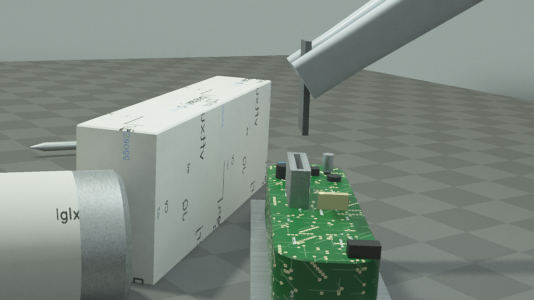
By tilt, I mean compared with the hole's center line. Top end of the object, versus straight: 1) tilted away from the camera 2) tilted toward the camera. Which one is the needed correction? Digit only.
2
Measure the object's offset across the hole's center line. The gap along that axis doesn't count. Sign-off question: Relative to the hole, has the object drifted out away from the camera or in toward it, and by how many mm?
In toward the camera, 9.9 mm
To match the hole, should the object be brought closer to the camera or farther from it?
Farther
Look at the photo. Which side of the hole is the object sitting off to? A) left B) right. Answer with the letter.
B
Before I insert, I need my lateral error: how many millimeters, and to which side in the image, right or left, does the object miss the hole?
0.9 mm, right
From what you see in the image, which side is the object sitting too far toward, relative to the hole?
The right
